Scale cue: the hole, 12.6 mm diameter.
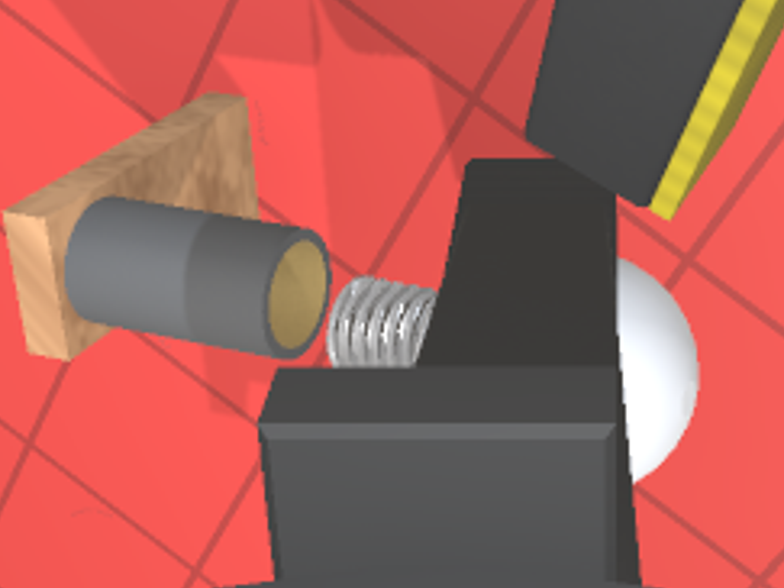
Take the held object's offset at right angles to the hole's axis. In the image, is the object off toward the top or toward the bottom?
Bottom

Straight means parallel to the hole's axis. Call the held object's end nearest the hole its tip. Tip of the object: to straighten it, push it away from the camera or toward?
Toward

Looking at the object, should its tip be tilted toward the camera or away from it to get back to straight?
toward

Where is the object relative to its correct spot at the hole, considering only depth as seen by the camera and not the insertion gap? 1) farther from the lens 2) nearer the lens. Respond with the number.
2

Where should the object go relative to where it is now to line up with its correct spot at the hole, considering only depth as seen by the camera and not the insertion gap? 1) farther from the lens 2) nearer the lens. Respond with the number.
1

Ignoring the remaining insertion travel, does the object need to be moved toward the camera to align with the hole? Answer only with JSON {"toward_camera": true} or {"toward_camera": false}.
{"toward_camera": false}
